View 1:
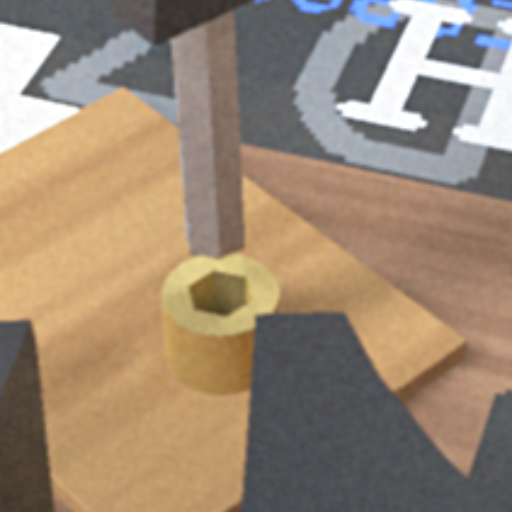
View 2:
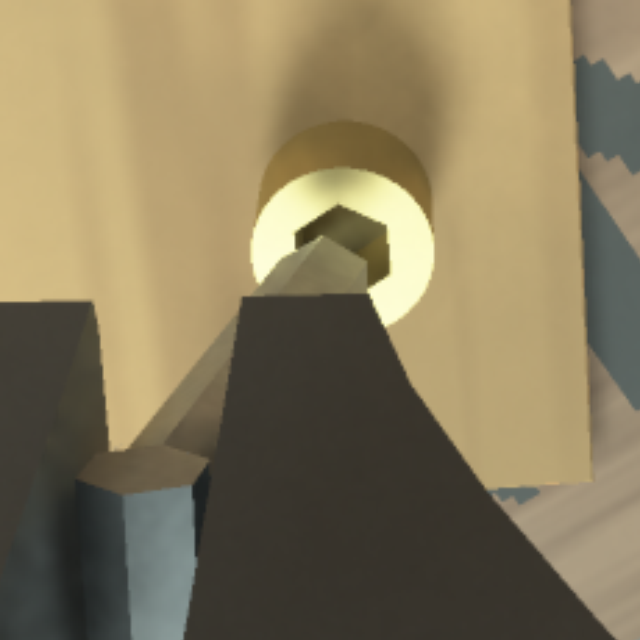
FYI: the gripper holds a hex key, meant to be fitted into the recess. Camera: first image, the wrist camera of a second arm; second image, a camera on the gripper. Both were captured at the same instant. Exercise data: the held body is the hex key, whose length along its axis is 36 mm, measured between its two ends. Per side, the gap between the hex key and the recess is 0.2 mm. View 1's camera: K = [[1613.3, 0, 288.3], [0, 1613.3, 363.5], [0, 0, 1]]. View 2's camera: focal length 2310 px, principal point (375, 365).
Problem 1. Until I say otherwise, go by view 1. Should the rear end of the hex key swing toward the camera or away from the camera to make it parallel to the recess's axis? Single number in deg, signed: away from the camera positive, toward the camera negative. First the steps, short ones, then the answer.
Tip at (215, 245)
10 mm back along its center line: (209, 136)
If it were straight, that would be at (211, 151)
The difference has a component of 17.4 px away from the camera
At about 8.22 px/mm, that's 17.4 / 8.22 = 2.1 mm
Its rear end leans asin(2.1 / 10) = 12° that way, so its tip points toward the camera
=> -12
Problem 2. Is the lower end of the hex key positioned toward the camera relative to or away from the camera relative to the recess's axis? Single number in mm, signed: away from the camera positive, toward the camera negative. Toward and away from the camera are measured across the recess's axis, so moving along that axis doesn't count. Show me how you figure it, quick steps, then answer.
View 1: tip at (215, 245), recess at (220, 293)
View 2: tip at (325, 282), recess at (342, 253)
Let g be the gap along the axis, d the offset away from view 1's camera, and s the offset to the right in view 1
s ≈ -0.2 mm
In view 1 it looks 3.9 mm out along the axis: 0.71 g + 0.7 d = 3.9
In view 2 it looks 1.6 mm out along the axis: 0.39 g - 0.47 d - 0.79 s = 1.6
Solving: g = 4.7 mm, d = 0.8 mm
=> +0.8
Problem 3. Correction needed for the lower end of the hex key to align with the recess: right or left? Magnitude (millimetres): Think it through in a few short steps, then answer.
Tip at (215, 245), recess at (220, 293)
Gap along the axis ≈ 4.7 mm
Pushed straight in, it lands at (217, 286)
Its miss has a component of 2.1 px left
Scale that way ≈ 11.9 px/mm
Offset = 2.1 / 11.9 = 0.2 mm
=> right, 0.2 mm
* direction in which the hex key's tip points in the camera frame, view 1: [0.03, 0.82, 0.58]
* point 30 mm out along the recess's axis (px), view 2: (328, 531)
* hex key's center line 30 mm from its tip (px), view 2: (167, 503)
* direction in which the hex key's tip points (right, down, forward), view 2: [0.19, -0.33, 0.93]
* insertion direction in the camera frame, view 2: [0.01, -0.44, 0.90]
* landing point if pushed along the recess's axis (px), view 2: (328, 247)
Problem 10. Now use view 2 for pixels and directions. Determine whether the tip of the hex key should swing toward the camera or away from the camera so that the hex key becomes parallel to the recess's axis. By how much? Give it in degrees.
toward, 6°
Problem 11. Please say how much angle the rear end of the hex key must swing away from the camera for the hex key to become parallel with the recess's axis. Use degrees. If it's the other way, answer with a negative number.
+6
